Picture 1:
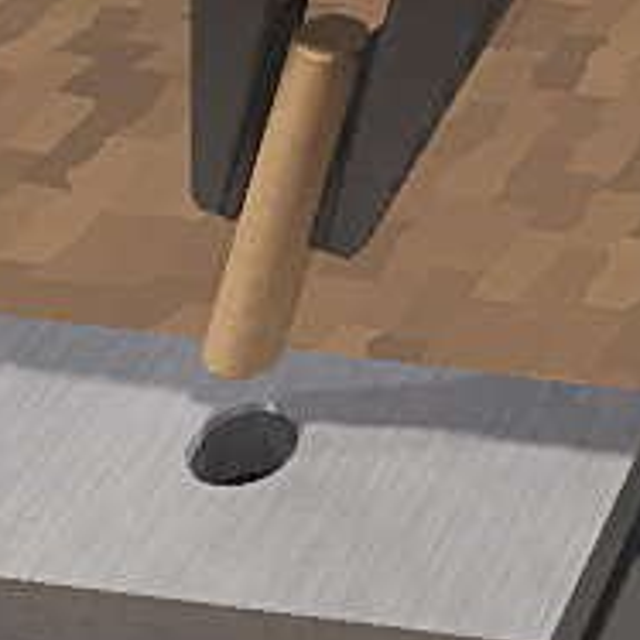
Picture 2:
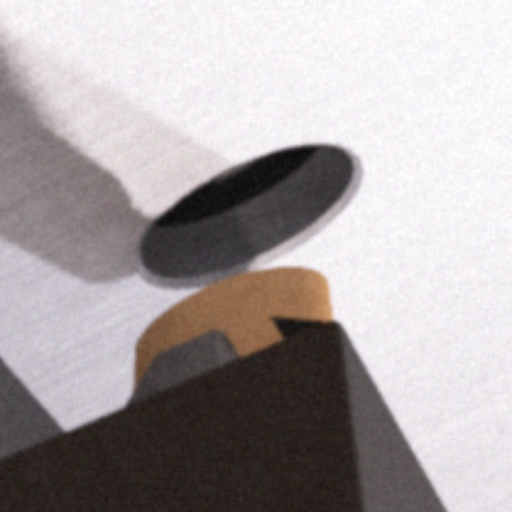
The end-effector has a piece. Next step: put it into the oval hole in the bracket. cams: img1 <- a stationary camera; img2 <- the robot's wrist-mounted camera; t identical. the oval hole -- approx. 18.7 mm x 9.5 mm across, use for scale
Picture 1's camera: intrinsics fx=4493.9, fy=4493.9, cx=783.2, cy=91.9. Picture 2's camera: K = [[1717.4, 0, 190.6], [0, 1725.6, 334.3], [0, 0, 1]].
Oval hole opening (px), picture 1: (245, 443)
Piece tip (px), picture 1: (242, 354)
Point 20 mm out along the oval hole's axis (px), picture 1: (247, 256)
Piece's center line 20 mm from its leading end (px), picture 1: (295, 168)
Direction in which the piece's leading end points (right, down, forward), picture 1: [-0.29, 0.92, 0.27]
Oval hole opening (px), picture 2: (248, 217)
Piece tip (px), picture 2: (230, 318)
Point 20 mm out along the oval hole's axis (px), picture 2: (311, 395)
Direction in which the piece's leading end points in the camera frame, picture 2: [0.00, -0.56, 0.83]
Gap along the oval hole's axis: 7.7 mm
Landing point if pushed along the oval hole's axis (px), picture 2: (210, 254)
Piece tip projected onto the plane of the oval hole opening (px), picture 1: (241, 424)
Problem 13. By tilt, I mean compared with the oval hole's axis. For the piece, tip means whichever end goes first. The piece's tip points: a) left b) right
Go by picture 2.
b
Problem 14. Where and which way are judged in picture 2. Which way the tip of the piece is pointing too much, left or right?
It points too much to the right.
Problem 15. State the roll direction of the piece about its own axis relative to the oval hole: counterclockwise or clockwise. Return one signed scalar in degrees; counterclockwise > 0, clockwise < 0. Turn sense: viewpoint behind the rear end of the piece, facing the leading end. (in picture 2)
0.0
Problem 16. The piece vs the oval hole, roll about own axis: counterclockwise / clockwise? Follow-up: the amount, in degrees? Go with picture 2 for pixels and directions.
0.0 deg
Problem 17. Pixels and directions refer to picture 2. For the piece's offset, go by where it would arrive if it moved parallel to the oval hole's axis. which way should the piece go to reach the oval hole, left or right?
right
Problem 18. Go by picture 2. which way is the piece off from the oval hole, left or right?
left
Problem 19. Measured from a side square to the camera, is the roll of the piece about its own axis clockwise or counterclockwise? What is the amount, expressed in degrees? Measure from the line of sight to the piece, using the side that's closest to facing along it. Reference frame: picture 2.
25.0 deg counterclockwise
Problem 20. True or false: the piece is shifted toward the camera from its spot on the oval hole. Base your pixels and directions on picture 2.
False
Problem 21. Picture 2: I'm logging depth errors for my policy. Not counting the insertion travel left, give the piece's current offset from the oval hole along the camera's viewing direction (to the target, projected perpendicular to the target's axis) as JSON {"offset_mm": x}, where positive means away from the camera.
{"offset_mm": 2.3}
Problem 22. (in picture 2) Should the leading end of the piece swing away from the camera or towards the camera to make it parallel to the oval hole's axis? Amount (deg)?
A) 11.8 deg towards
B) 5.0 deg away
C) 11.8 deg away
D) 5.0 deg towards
A
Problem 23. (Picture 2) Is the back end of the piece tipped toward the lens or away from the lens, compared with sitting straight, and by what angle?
Toward the lens, 11.8°
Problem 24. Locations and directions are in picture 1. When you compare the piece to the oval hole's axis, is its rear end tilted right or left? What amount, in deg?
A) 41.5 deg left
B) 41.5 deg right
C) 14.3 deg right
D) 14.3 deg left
C
